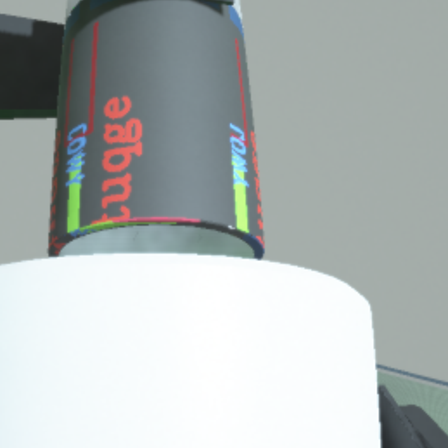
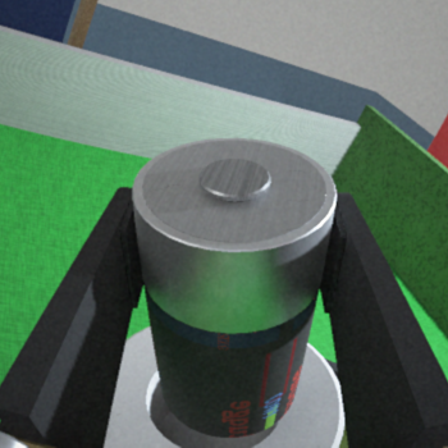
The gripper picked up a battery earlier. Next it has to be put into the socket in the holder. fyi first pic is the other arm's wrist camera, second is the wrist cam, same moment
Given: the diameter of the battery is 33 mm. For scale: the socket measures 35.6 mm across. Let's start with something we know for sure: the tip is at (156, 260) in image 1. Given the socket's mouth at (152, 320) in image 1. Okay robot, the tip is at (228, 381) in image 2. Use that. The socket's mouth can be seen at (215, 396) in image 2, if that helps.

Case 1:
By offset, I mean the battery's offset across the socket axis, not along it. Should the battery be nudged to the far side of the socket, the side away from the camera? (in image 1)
Yes

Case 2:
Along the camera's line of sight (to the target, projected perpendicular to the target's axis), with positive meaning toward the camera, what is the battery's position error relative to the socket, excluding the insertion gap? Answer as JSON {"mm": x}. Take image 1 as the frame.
{"mm": 3.2}
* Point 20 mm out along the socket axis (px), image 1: (152, 200)
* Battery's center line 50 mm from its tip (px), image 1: (153, 9)
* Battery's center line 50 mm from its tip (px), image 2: (233, 234)
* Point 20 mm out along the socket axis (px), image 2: (215, 356)
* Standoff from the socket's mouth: 8.7 mm
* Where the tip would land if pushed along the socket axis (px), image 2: (228, 397)
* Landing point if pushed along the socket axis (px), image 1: (156, 316)
